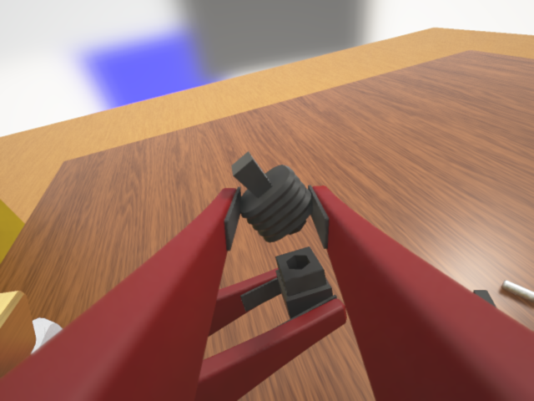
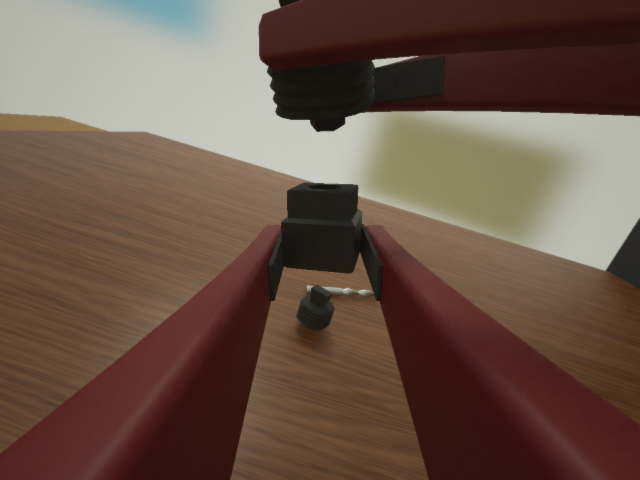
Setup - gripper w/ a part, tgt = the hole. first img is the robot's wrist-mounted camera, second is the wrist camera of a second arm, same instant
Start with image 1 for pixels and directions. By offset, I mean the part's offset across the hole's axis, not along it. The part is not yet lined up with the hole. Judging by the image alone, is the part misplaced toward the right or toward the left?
Toward the right
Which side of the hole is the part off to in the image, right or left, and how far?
Right, 2.6 mm
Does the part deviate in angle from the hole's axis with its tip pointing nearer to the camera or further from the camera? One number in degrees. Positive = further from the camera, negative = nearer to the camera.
3
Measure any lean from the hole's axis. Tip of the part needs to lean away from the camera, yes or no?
No
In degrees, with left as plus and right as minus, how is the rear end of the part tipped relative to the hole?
+26°
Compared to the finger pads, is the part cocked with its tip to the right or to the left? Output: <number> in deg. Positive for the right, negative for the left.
37
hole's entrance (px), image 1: [297, 262]
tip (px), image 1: [296, 225]
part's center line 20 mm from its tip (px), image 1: [266, 191]
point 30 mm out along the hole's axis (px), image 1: [284, 201]
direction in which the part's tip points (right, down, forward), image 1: [0.62, 0.70, 0.36]
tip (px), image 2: [327, 125]
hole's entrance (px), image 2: [324, 186]
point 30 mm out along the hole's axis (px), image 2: [325, 78]
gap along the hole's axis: 17.9 mm
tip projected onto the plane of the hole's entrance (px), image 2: [327, 185]
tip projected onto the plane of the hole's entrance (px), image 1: [303, 260]
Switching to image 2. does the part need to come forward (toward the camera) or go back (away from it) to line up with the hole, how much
forward, 2.5 mm
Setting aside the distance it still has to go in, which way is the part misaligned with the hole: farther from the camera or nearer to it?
Farther
